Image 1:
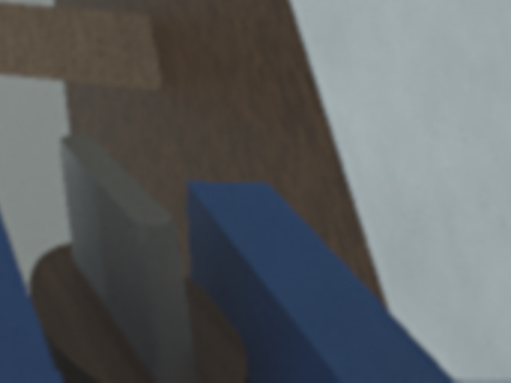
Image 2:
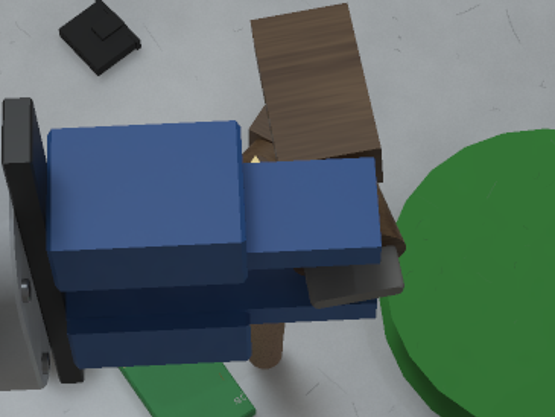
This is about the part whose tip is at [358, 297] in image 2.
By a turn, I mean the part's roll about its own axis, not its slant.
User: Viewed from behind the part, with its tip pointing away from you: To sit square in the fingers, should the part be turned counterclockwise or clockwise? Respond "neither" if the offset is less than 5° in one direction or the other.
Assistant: neither
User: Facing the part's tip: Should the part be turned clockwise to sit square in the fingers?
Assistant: Yes
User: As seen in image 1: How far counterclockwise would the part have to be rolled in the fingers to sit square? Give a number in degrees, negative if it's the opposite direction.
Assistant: -3.8
